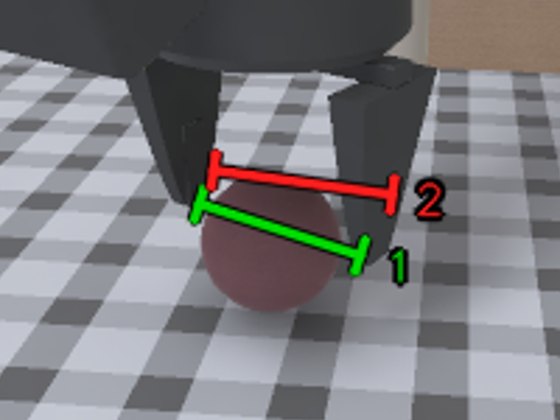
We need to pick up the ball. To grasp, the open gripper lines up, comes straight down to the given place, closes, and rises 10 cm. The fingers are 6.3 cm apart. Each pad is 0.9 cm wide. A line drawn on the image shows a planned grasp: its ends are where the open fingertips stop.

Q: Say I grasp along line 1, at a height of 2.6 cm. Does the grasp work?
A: Yes
